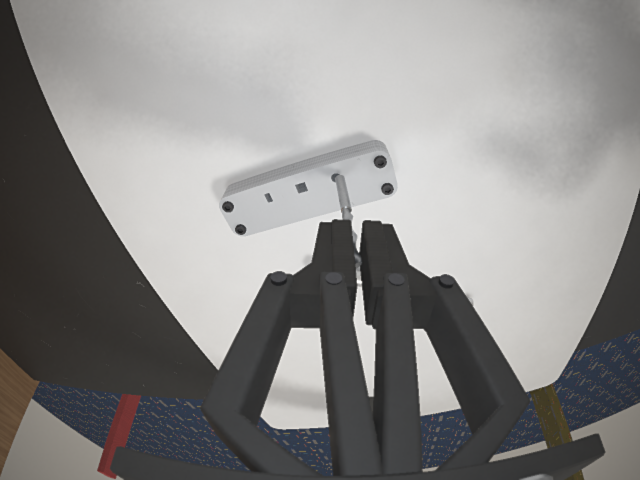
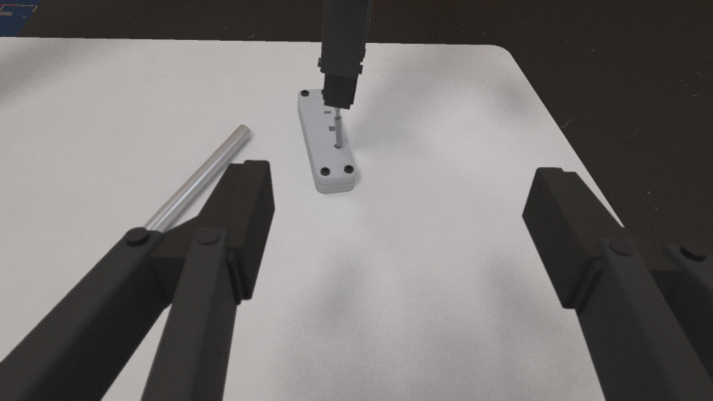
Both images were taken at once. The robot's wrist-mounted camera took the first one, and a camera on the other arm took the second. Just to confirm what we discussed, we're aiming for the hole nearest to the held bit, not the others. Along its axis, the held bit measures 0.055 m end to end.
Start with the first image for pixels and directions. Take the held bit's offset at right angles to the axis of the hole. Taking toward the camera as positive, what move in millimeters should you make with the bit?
-1.3 mm

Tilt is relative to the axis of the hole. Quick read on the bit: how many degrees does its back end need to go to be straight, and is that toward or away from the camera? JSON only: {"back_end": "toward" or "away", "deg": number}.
{"back_end": "toward", "deg": 7.4}

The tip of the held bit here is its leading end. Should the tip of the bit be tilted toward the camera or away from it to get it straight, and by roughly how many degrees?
Away from the camera, 7.4°

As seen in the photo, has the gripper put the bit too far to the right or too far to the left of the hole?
It has put it too far to the right.

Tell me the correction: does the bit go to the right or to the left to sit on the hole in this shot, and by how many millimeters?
To the left, 1.8 millimeters

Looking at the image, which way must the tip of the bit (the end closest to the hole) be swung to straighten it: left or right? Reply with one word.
right

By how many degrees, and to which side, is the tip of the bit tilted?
4.6° to the left

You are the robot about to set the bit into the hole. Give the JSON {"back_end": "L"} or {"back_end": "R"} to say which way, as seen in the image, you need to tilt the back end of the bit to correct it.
{"back_end": "L"}
